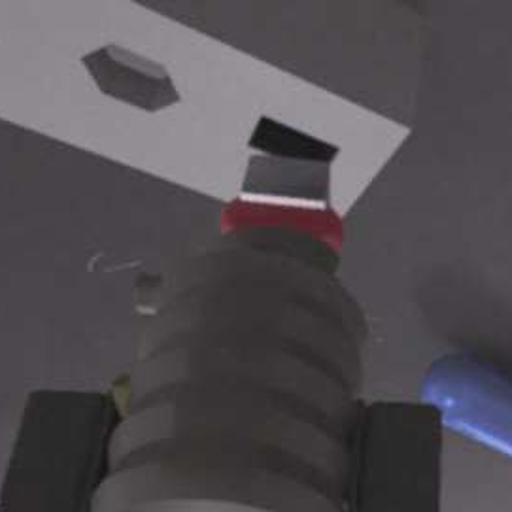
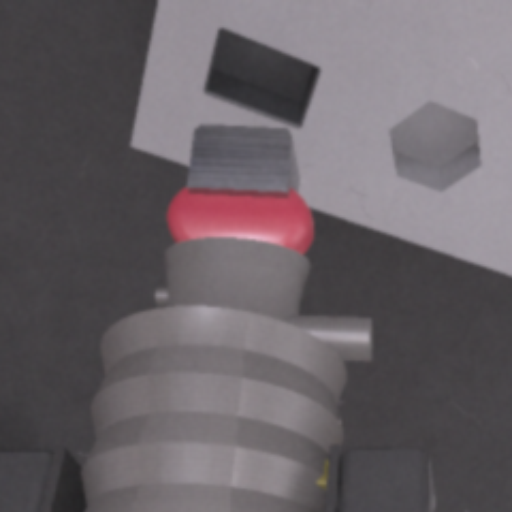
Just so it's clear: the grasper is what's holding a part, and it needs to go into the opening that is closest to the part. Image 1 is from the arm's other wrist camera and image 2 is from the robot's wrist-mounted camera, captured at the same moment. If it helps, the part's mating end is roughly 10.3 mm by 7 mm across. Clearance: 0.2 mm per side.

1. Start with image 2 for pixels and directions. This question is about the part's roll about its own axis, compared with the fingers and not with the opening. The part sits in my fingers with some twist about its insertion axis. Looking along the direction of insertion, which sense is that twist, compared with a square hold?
Clockwise

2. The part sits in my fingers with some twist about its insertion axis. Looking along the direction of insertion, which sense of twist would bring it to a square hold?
Counterclockwise

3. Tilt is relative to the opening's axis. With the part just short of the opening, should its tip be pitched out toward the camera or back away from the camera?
Back away from the camera

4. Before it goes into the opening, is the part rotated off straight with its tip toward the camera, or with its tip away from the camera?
It's rotated with its tip toward the camera.

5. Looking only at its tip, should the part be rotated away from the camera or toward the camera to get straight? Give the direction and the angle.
Away from the camera, 19°

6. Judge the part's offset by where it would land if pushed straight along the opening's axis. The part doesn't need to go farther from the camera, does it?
No, it doesn't.

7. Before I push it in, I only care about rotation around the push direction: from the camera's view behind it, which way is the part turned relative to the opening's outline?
Counterclockwise

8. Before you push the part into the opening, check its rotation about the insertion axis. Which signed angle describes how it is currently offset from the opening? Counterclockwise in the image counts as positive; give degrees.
+23°

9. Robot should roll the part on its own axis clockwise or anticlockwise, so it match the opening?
clockwise
